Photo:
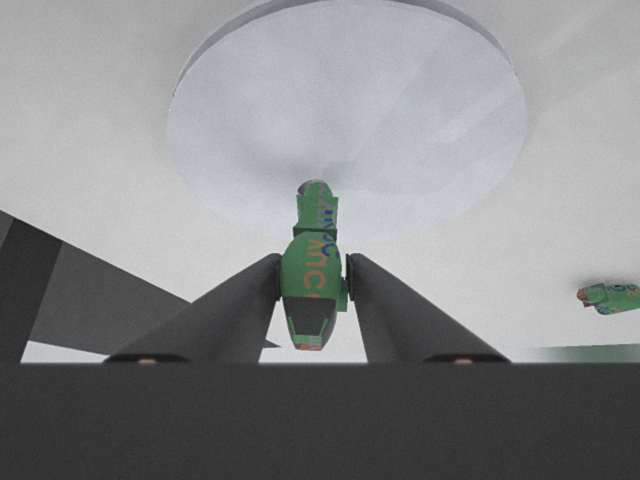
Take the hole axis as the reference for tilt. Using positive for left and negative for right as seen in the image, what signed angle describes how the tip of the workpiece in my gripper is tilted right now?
-3°

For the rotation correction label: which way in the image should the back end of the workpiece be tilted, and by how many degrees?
Right, 3°

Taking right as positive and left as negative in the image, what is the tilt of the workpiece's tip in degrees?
3°

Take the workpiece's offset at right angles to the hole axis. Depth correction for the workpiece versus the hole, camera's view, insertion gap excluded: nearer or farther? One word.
farther

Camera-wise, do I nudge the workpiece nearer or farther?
farther

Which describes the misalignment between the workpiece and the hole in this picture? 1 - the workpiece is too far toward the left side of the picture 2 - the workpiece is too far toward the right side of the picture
2

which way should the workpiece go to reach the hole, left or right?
left

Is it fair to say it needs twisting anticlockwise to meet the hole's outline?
No

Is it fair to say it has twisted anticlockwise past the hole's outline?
Yes

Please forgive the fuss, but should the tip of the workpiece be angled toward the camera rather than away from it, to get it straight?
Yes

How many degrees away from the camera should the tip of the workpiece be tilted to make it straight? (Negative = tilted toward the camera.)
-7°

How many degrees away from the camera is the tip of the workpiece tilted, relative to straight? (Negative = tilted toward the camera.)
7°
